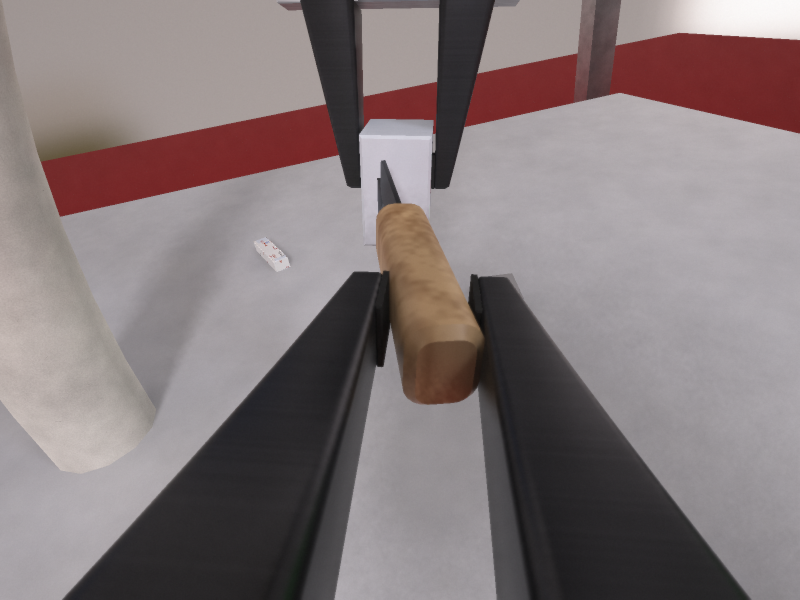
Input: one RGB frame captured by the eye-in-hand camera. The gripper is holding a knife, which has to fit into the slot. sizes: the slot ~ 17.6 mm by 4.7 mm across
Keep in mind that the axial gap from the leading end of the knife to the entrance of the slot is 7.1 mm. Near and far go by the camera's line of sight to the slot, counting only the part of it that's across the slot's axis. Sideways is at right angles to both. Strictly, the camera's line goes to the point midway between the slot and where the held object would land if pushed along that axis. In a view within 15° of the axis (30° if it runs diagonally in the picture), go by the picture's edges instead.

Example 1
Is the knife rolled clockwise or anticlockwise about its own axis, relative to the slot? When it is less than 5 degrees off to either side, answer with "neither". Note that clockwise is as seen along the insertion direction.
neither
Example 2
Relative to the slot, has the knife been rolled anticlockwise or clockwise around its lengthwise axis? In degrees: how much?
1 degree clockwise
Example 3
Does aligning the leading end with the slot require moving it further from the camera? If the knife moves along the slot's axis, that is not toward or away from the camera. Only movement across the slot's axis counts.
yes
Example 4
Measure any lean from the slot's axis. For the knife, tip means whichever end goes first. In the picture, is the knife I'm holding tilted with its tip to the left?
Yes
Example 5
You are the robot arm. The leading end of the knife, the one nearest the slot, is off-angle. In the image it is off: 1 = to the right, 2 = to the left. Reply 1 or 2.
2
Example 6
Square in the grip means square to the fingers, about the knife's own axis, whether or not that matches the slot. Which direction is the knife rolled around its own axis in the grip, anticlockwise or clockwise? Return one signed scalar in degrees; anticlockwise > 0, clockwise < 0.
-1
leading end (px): (381, 173)
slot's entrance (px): (383, 198)
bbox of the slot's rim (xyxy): [377, 178, 388, 217]
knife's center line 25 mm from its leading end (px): (387, 192)
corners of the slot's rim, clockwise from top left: (377, 178), (388, 178), (388, 217), (378, 217)
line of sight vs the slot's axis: 20 degrees
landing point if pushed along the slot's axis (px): (383, 168)
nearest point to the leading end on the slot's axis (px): (381, 203)
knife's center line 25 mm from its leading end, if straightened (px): (373, 192)
